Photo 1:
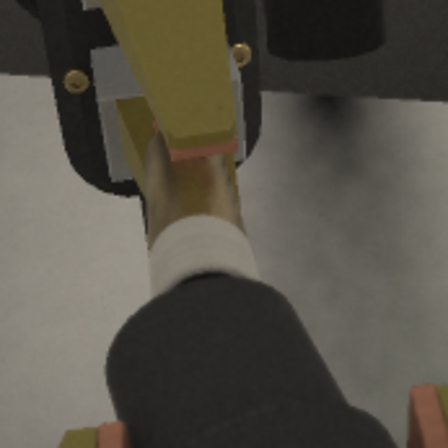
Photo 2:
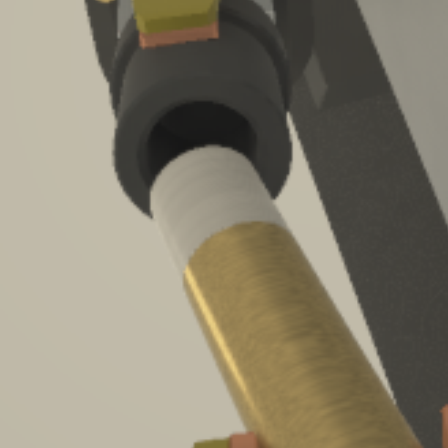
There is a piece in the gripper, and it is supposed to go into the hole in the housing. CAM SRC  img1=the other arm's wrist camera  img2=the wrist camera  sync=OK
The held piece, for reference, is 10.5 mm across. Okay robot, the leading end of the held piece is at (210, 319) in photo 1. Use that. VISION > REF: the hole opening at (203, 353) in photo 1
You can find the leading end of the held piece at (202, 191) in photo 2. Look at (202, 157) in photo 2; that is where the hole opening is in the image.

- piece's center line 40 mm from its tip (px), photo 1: (185, 169)
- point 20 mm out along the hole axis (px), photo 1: (148, 224)
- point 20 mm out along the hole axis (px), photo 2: (207, 268)
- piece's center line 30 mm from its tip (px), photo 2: (323, 424)
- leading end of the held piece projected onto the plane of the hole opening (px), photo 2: (202, 173)
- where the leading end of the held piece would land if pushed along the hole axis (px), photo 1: (222, 345)
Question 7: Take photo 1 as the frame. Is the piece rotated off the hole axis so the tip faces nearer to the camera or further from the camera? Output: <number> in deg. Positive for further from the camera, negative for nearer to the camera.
-16
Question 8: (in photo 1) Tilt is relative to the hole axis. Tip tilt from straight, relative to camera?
16° toward the camera.
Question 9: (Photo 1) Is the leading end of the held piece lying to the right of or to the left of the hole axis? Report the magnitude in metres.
right, 0.0018 m
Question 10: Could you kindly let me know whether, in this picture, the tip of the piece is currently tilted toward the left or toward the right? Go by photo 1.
The tip is tilted toward the left.
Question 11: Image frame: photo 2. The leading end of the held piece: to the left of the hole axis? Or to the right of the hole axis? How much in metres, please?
left, 0.0001 m
